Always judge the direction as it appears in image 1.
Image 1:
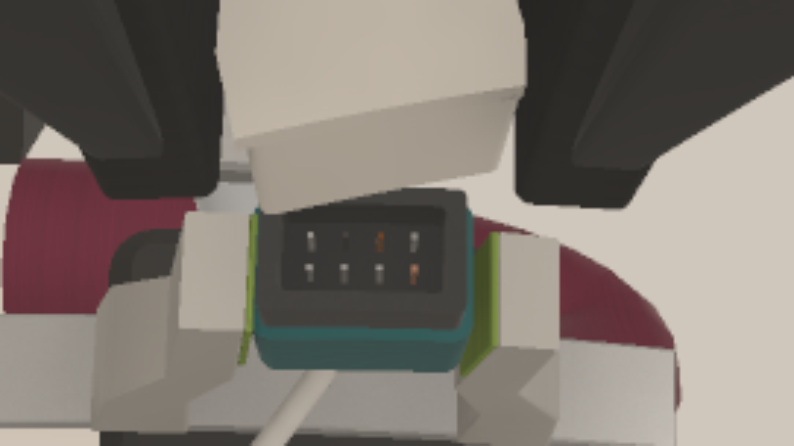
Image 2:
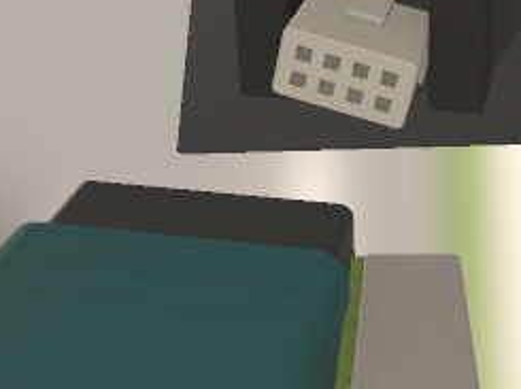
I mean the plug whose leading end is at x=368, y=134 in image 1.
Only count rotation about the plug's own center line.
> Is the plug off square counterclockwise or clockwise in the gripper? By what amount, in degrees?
counterclockwise, 14 degrees
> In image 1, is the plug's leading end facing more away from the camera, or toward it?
away
